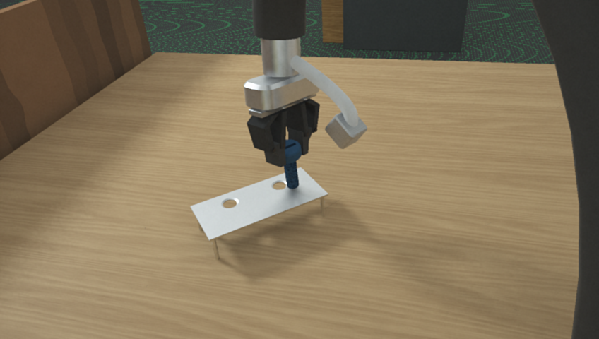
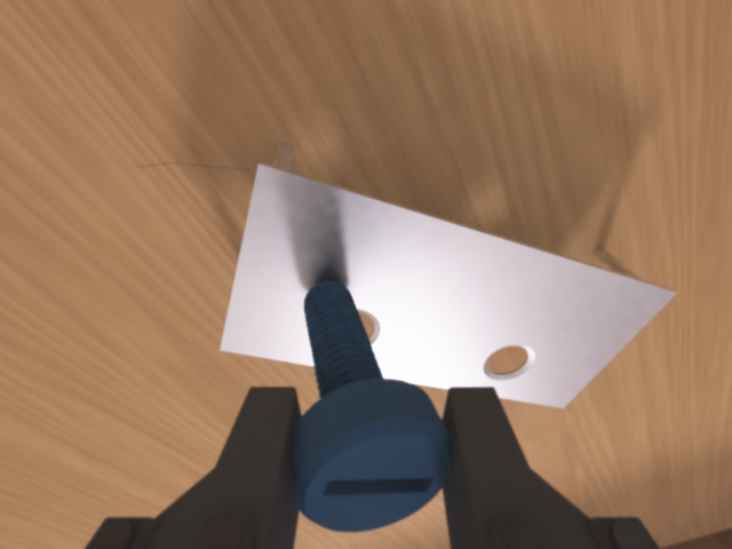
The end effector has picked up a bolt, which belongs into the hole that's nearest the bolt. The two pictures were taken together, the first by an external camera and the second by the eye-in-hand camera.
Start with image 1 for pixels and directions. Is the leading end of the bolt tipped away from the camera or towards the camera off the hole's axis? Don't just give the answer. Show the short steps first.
If it were straight, the bolt would be seen about 54° from end-on
It's seen about 44° from end-on
Its tail end leans 54 - 44 = 10° towards the camera, so its leading end points away from the camera
=> away
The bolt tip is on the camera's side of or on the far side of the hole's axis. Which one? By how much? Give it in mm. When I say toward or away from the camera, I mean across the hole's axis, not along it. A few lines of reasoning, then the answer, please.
Image 1: leading end at (292, 184), hole at (279, 185)
Image 2: leading end at (327, 301), hole at (351, 331)
Let g be the gap along the axis, d the offset away from image 1's camera, and s the offset to the right in image 1
s ≈ 16.6 mm
In image 1 it looks -1.6 mm out along the axis: 0.81 g + 0.58 d - 0.01 s = -1.6
In image 2 it looks -6.6 mm across the axis (right is positive): -0.72 d - 0.7 s = -6.6
Solving: g = 3.2 mm, d = -7.0 mm
=> camera's side, 7.0 mm
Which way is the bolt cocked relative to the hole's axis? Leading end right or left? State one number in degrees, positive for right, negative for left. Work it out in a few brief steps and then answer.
Leading end at (292, 184)
50 mm back along its center line: (288, 155)
If it were straight, that would be at (289, 150)
The difference has a component of 1.7 px left
At about 0.85 px/mm, that's 1.7 / 0.85 = 2.0 mm
Its tail end leans asin(2.0 / 50) = 2° that way, so its leading end points right
=> 2
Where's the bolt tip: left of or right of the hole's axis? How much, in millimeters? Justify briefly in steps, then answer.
Leading end at (292, 184), hole at (279, 185)
Gap along the axis ≈ 3.2 mm
Pushed straight in, it lands at (293, 186)
Its miss has a component of 13.3 px right
Scale that way ≈ 0.8 px/mm
Offset = 13.3 / 0.8 = 16.6 mm
=> right, 16.6 mm
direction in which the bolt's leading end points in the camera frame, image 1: [0.09, 0.71, 0.69]
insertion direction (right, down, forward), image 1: [0.06, 0.83, 0.56]
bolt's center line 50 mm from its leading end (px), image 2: (364, 429)
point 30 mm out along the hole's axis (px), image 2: (356, 403)
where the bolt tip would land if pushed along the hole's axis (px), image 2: (327, 295)
